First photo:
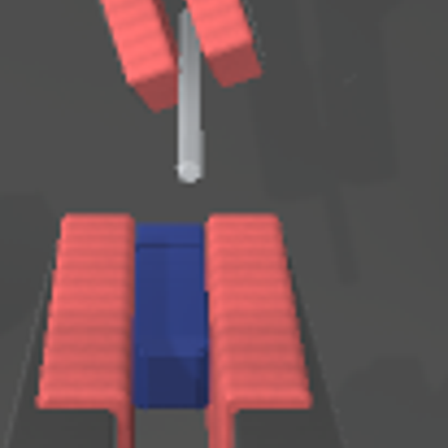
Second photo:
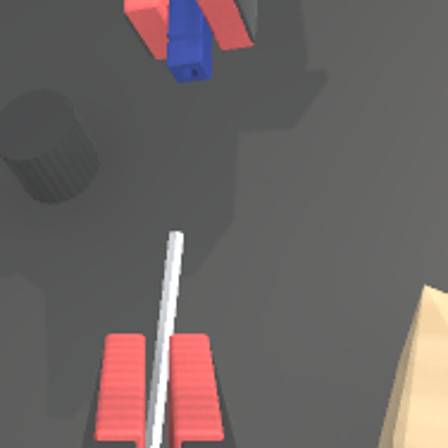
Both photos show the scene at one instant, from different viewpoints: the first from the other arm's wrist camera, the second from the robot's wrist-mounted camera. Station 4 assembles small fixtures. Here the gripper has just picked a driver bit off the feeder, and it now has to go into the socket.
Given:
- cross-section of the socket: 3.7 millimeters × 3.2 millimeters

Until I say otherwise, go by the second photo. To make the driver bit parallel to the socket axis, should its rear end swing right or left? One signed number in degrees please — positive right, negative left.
4.1

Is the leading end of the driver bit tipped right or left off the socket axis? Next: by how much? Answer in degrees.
right, 4.1°

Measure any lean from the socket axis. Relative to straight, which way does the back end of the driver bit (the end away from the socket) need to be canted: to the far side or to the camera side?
Far side

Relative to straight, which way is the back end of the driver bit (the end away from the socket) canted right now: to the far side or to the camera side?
Camera side

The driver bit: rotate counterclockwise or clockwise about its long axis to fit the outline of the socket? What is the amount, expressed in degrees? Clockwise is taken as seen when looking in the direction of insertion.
Can't tell exactly from this view: somewhere between 11.0° clockwise and 27.0° counterclockwise. I'd look again from closer, or from another side.

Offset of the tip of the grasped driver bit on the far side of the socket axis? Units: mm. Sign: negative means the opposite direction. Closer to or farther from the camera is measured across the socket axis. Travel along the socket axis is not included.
5

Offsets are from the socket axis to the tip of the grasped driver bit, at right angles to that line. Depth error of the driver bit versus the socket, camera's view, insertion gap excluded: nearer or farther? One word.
farther
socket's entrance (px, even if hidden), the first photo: [169, 253]
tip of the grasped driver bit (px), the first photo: [189, 173]
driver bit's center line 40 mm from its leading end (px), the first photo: [190, 23]
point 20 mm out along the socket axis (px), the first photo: [168, 173]
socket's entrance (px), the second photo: [189, 73]
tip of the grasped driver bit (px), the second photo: [176, 234]
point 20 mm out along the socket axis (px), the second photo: [185, 175]
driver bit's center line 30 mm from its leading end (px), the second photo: [158, 390]
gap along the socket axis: 30 mm
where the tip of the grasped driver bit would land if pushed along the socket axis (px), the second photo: [182, 85]
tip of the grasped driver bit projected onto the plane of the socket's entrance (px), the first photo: [195, 290]

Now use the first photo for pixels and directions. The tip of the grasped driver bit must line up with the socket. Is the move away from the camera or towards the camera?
towards

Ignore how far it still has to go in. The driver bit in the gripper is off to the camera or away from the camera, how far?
Away from the camera, 4 mm.
